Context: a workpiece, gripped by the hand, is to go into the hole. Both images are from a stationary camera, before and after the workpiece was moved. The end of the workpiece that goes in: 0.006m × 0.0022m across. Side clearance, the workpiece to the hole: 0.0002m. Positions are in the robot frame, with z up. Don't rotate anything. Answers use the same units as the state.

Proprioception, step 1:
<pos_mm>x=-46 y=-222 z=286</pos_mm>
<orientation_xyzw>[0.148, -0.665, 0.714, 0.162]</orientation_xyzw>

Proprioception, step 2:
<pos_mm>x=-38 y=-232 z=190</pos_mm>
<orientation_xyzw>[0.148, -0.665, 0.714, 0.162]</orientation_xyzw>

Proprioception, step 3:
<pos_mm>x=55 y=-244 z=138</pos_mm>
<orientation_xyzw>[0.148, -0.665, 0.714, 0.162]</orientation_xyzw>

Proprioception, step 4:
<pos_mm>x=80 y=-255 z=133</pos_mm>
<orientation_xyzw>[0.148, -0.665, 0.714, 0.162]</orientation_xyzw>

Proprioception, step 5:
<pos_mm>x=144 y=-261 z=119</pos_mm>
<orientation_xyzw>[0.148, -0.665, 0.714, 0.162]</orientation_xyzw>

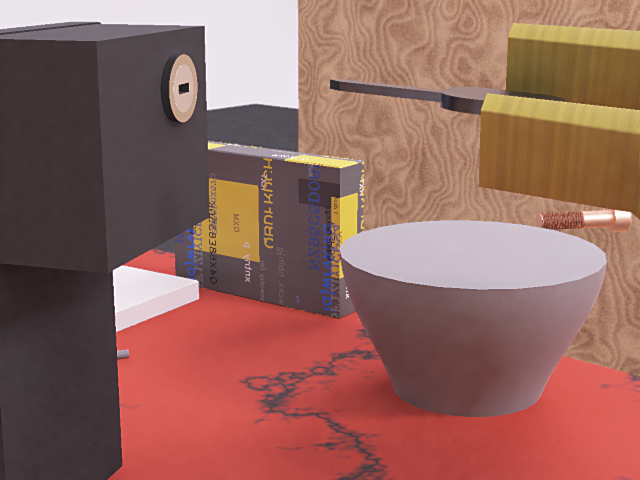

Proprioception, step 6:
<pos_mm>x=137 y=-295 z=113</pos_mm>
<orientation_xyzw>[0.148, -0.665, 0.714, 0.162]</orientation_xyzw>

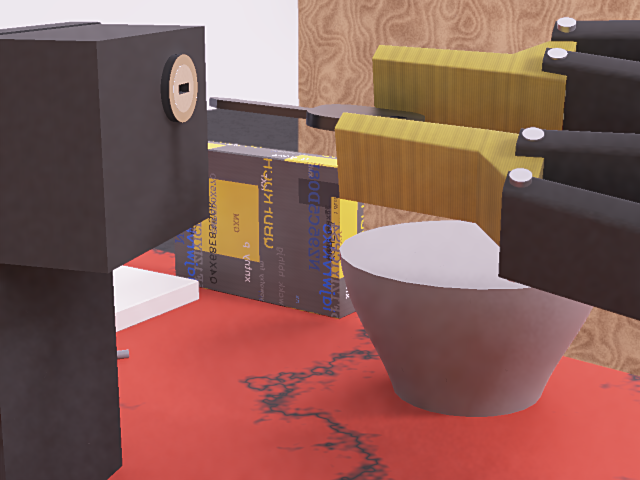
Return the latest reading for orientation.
[0.148, -0.665, 0.714, 0.162]
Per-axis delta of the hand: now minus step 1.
x=183 y=-73 z=-173
